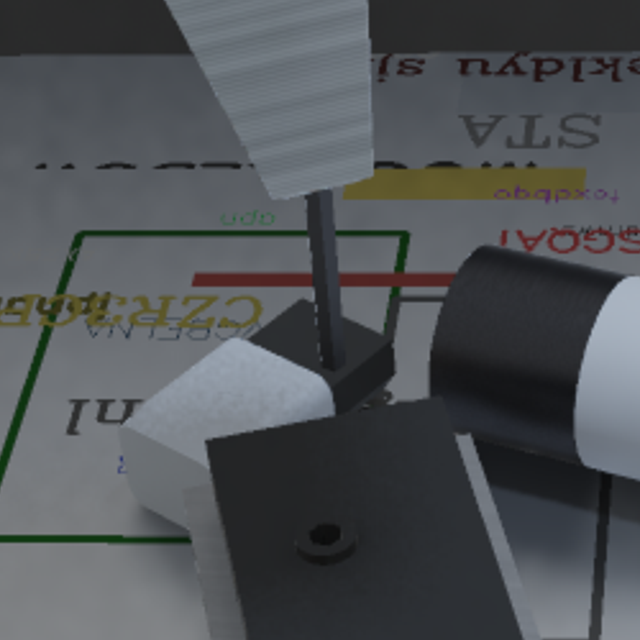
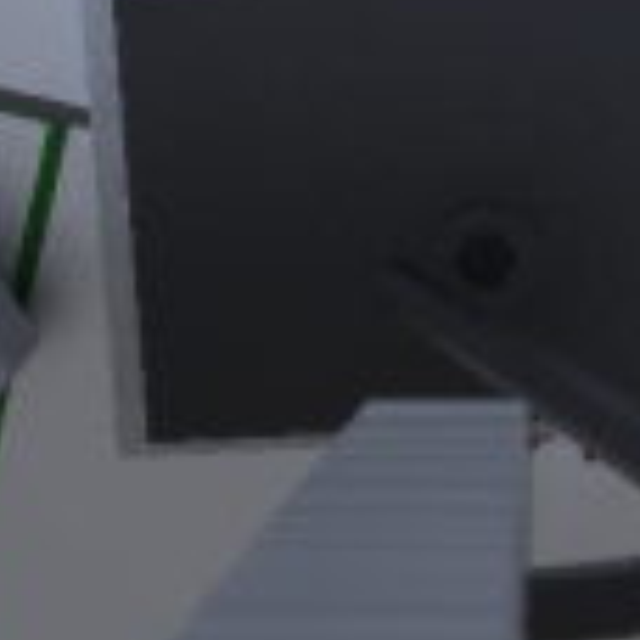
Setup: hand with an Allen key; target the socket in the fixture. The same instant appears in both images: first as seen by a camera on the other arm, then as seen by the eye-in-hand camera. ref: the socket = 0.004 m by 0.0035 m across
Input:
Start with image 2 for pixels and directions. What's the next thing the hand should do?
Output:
Tilt the Allen key's back end 22° left, pivoting on its tip. Twist it 4° counterclockwise, as seen from its back end. Move the Allen key 4 mm right and 4 mm down in the image. Then push it straight in.
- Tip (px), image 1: (332, 360)
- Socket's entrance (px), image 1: (325, 534)
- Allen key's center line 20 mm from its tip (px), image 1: (324, 262)
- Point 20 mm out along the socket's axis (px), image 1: (306, 398)
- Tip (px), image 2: (393, 282)
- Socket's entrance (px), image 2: (485, 261)
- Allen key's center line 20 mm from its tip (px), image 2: (516, 364)
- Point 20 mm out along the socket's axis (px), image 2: (473, 339)
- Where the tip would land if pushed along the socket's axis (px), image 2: (415, 205)
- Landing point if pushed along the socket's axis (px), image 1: (351, 504)
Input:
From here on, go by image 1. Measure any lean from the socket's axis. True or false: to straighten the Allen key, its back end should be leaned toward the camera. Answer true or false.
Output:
false
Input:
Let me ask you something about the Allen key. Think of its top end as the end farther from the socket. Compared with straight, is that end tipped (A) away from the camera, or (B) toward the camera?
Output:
B
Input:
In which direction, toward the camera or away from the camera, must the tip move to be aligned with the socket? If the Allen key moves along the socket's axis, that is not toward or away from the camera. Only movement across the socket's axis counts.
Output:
Toward
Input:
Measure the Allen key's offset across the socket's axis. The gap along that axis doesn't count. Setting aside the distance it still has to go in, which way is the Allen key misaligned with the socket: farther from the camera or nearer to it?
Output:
Farther
